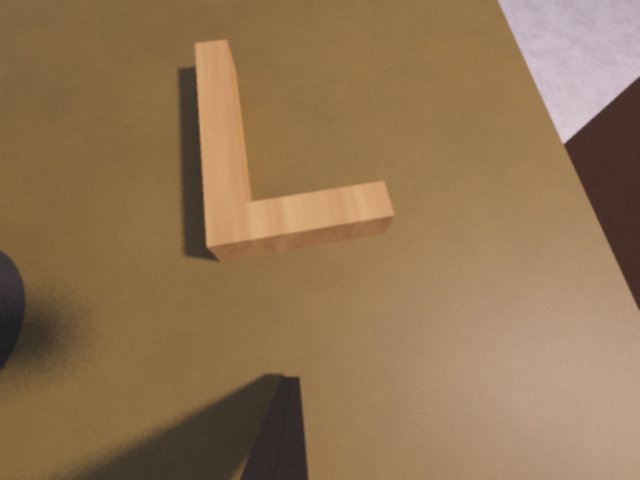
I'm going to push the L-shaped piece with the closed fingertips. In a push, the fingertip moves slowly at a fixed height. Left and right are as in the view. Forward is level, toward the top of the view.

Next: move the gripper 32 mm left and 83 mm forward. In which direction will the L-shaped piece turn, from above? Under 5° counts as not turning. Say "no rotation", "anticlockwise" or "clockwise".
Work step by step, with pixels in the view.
The push goes from [291, 386] to [231, 197].
In the view, it goes mostly up.
The center of mass is at [254, 166]. Projected to the push's height, it's at [256, 172].
The push's line passes left of the center of mass.
Pushing up, left of the center of mass, turns it clockwise.
Answer: clockwise

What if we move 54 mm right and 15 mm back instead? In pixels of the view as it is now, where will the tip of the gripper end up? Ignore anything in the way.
[435, 432]
